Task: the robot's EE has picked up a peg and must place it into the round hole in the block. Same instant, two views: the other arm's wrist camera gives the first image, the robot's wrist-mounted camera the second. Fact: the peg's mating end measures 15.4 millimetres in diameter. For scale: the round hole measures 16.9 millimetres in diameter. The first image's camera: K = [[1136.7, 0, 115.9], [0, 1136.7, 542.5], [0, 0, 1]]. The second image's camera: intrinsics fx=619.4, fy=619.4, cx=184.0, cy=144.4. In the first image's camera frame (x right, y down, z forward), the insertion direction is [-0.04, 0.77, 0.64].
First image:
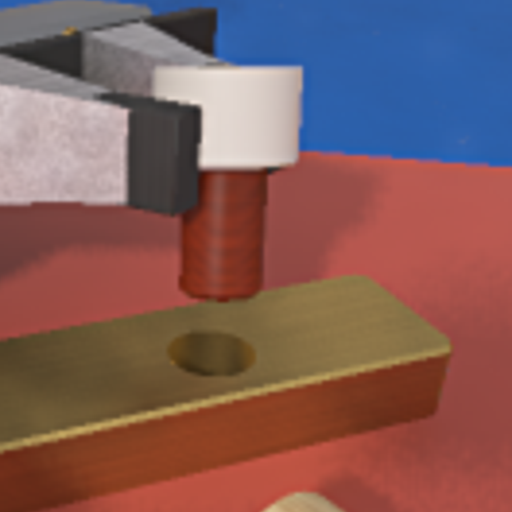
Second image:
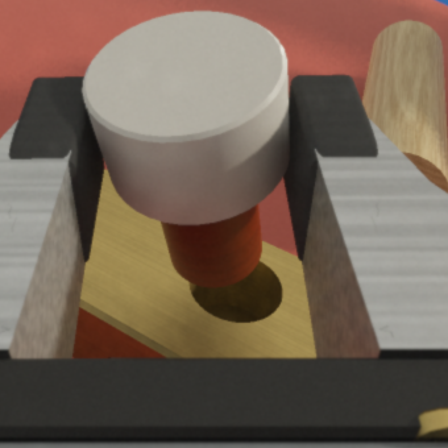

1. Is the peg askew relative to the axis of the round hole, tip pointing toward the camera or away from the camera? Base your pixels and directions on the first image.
Toward
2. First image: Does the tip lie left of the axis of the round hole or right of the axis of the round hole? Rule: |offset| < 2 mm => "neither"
neither
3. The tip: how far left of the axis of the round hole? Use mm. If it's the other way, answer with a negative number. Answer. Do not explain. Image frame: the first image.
-0.5
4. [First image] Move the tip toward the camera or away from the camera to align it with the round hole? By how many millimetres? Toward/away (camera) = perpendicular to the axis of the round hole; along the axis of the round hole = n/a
Toward, 5.0 mm
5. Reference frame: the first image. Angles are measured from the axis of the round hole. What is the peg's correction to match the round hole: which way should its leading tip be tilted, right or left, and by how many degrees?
Left, 4 degrees
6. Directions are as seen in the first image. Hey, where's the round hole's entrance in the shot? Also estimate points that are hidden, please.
x=211, y=353
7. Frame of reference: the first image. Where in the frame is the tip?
x=220, y=294
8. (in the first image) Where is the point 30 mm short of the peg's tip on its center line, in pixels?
x=226, y=123
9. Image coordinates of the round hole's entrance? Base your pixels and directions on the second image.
x=236, y=285
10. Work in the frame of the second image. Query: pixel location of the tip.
x=216, y=251
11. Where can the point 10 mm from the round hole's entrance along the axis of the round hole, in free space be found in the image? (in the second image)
x=243, y=244
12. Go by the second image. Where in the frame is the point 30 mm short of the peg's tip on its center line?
x=192, y=120
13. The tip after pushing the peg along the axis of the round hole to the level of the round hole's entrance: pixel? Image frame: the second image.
x=210, y=291
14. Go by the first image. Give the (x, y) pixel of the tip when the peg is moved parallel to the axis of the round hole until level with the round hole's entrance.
x=215, y=340
